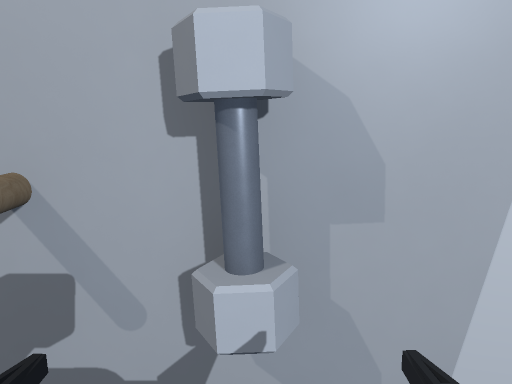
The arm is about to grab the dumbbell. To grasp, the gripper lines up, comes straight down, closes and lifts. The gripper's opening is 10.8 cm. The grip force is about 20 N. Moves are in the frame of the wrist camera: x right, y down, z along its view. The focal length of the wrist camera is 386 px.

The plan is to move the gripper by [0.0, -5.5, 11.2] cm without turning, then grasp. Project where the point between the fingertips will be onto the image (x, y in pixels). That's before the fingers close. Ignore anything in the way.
[239, 185]

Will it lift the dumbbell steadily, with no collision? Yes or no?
Yes
